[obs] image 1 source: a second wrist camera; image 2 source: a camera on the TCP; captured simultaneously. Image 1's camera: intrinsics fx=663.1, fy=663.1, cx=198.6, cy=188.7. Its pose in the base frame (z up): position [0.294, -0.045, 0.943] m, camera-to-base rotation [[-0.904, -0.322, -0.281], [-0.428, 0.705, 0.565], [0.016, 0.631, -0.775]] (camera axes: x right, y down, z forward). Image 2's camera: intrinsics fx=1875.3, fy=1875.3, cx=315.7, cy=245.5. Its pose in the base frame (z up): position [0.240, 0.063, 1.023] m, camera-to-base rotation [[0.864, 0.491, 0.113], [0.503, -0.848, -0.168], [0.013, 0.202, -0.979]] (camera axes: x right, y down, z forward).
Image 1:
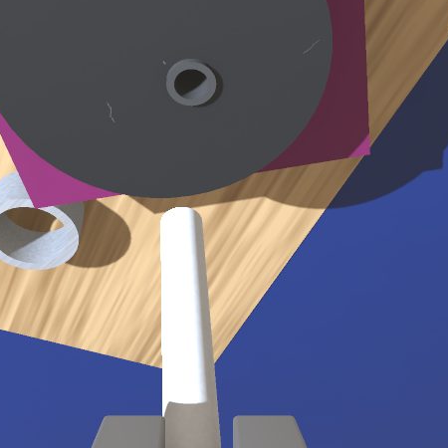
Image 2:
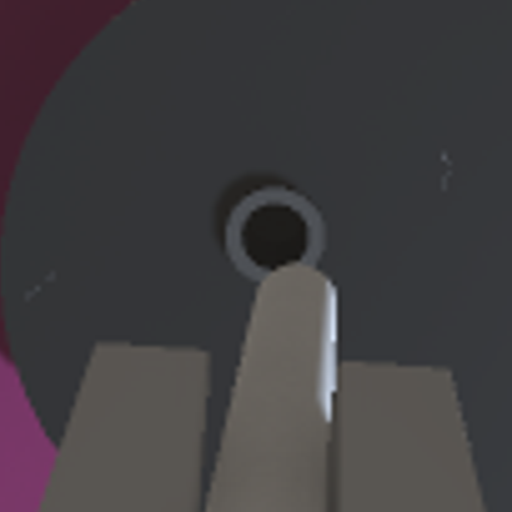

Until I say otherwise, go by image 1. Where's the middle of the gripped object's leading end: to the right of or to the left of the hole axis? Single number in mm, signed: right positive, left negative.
-2.1
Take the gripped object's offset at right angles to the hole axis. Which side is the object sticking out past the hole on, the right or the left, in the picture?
left
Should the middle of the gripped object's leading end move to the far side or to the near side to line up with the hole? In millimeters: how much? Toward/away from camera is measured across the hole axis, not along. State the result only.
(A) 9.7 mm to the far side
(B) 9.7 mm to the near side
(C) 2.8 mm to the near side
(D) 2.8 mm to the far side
C
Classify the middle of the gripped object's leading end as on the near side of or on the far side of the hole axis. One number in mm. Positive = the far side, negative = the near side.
2.8
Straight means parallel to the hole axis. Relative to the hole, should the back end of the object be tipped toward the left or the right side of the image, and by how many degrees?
Toward the left side, 2 degrees
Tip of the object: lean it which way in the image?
Right
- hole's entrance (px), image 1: (191, 84)
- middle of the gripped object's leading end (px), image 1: (181, 222)
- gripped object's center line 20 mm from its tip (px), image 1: (185, 307)
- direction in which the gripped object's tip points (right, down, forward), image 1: [-0.05, -0.63, 0.78]
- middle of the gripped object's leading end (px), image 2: (296, 303)
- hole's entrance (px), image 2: (275, 236)
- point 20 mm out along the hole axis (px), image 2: (273, 274)
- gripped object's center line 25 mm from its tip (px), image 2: (285, 375)
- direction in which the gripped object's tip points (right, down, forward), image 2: [0.02, -0.20, 0.98]
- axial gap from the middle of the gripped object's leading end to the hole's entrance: 44.4 mm
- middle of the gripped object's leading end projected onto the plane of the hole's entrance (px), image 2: (295, 214)
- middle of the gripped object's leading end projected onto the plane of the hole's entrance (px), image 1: (182, 95)
